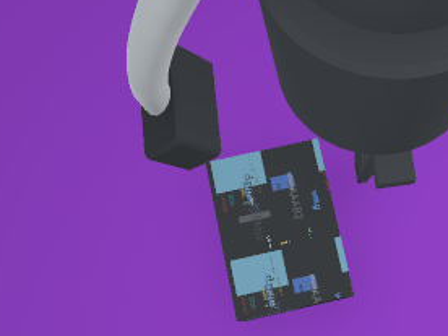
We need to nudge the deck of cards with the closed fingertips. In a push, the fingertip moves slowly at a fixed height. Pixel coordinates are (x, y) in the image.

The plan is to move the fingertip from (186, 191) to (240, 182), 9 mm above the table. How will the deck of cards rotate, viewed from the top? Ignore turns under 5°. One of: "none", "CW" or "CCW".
CW

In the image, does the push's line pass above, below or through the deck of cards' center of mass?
Above it

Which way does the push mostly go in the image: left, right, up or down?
right
